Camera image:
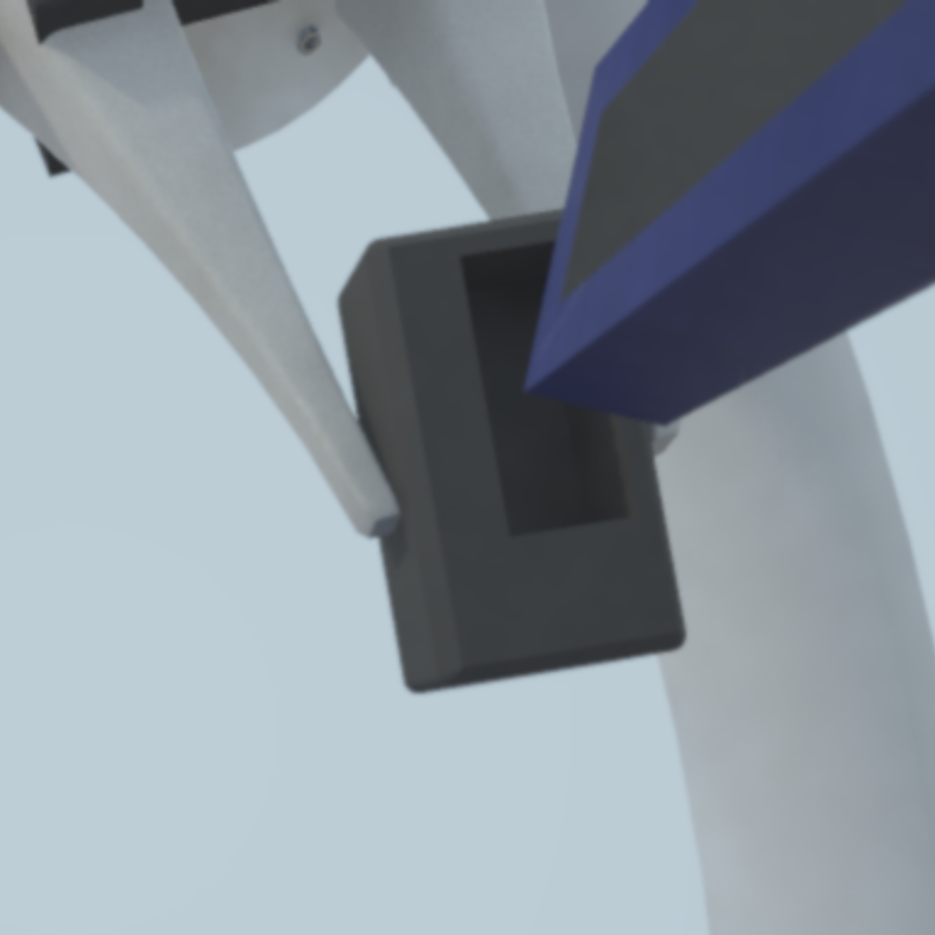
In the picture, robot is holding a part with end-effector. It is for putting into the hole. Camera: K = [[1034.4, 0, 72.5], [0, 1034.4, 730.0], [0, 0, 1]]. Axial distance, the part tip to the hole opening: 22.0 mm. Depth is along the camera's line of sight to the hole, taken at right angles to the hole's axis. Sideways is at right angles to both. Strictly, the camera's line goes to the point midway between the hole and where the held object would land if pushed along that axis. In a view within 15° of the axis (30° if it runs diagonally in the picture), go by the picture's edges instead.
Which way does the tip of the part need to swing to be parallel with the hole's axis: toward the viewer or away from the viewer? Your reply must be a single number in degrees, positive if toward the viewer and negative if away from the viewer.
-1
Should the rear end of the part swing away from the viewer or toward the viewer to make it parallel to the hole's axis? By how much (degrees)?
Toward, 1°
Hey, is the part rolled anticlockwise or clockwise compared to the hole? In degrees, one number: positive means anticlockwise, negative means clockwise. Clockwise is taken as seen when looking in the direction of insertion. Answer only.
-22
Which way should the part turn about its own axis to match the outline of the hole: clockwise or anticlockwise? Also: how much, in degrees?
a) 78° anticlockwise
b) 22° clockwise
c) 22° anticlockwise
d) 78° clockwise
c
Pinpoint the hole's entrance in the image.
x=547, y=385
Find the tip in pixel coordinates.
x=624, y=250
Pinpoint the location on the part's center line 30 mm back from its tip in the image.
x=849, y=56
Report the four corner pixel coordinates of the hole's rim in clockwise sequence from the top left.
x=459, y=255, x=585, y=235, x=636, y=516, x=509, y=537
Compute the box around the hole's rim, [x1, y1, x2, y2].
[459, 235, 636, 537]
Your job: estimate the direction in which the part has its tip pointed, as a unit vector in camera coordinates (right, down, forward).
[-0.04, 0.03, 1.00]
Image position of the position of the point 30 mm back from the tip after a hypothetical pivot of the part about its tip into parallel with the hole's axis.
x=837, y=55
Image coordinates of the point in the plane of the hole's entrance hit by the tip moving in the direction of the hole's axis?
x=531, y=336
